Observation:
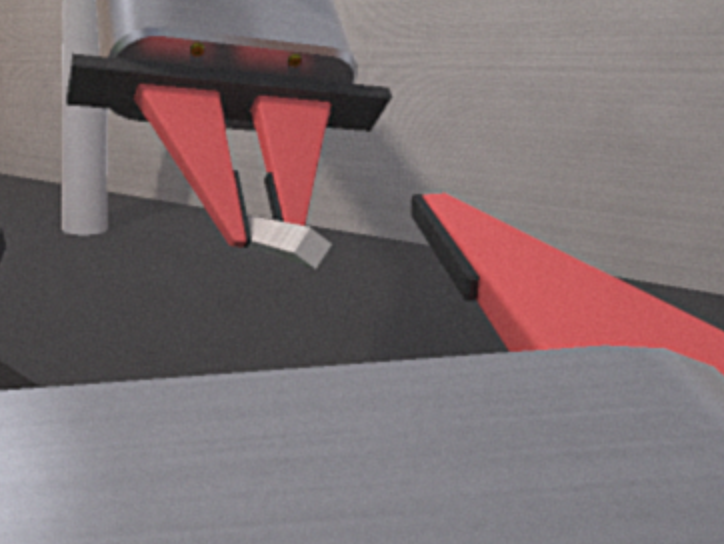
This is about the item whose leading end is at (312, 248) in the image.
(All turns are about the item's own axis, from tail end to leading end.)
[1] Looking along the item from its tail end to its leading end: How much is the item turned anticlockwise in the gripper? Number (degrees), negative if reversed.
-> 32

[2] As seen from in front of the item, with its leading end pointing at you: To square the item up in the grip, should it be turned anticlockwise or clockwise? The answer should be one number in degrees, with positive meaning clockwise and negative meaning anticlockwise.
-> -32

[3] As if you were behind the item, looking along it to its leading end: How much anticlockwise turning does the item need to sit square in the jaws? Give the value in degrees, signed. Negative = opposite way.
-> -32

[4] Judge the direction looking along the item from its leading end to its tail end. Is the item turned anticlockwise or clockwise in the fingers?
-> Clockwise
